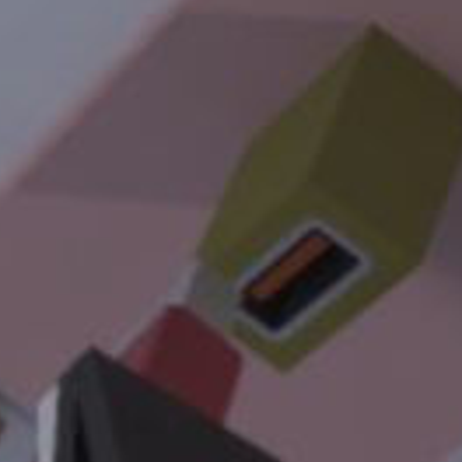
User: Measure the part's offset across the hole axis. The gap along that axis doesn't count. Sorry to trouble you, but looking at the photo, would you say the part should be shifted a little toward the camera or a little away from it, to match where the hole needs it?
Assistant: away
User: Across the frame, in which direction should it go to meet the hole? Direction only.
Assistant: right
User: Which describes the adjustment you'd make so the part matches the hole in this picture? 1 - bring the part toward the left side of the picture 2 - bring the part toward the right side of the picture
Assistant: 2
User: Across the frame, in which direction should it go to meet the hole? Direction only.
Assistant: right
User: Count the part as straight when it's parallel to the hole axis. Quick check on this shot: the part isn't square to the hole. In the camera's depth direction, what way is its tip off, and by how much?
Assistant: Away from the camera, 21°
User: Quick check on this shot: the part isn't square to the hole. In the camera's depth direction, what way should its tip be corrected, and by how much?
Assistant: Toward the camera, 21°
